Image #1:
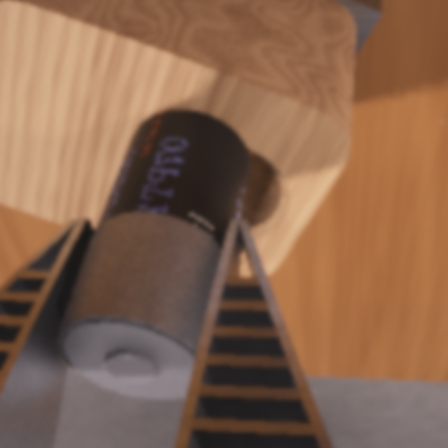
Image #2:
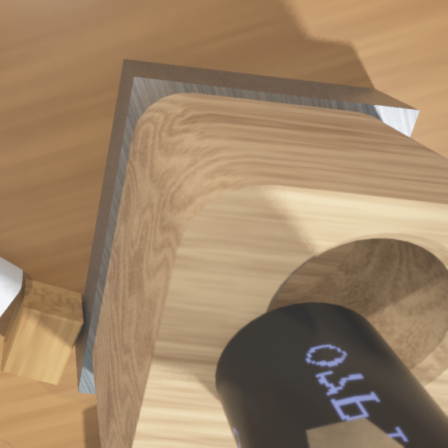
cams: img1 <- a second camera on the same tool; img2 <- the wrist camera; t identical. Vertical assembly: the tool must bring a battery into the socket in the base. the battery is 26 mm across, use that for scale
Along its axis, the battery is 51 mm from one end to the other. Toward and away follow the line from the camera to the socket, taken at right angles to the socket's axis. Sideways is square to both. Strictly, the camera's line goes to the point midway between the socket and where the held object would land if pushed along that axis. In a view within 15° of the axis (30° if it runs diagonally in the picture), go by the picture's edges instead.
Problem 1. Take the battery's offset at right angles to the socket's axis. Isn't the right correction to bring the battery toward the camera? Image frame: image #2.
Yes

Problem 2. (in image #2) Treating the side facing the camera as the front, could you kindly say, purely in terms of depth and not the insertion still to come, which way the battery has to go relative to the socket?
Toward the front

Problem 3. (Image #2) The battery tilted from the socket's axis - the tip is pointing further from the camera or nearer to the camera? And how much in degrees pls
0.8° nearer

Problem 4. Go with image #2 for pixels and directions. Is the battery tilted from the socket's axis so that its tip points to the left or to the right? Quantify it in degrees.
0.2° left

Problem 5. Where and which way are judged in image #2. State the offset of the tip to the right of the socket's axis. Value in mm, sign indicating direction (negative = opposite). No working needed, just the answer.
-12.4

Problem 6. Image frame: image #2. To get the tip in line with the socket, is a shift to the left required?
No

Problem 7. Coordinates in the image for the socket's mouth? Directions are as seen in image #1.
x=218, y=195

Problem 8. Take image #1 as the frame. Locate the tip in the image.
x=190, y=156

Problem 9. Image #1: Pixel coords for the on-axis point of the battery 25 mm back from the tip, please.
x=162, y=247

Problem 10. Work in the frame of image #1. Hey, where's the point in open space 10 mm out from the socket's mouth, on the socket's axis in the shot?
x=210, y=228

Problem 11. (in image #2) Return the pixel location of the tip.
x=298, y=369

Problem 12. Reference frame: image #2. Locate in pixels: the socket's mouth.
x=368, y=326

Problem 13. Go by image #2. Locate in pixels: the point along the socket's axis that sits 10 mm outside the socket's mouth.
x=407, y=374

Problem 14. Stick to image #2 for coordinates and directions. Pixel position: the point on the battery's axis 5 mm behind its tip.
x=312, y=394

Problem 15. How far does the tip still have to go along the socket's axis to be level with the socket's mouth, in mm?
0.3 mm

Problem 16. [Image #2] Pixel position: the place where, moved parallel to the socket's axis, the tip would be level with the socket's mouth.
x=297, y=368

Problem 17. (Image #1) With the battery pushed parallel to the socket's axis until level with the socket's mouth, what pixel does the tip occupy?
x=190, y=155

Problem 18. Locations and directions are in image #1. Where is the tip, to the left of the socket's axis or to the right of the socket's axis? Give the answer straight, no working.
Left

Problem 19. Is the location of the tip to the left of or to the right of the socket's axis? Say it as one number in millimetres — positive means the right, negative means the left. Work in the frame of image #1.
-8.0
